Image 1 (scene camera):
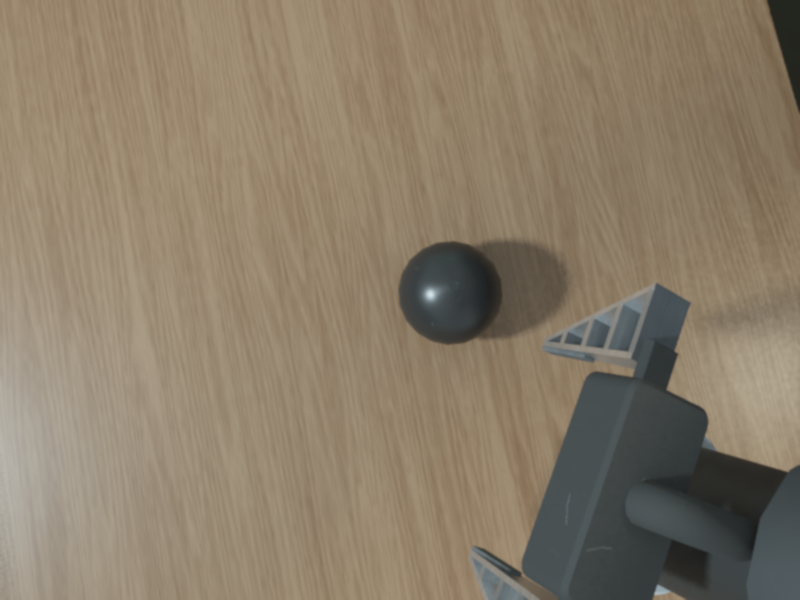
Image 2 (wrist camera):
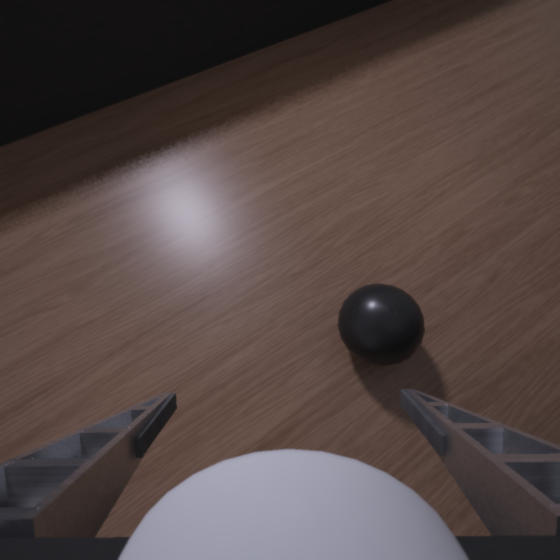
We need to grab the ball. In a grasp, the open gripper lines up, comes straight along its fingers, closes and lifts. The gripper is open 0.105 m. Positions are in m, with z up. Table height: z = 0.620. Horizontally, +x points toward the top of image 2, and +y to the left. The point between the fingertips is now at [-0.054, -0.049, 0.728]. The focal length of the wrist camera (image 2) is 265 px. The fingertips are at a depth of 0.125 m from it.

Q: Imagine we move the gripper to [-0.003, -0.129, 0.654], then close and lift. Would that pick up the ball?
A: Yes.

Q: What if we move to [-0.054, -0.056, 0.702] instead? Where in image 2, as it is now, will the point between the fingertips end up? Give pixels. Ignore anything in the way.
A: [301, 400]

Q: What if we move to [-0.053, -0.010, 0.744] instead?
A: [194, 394]
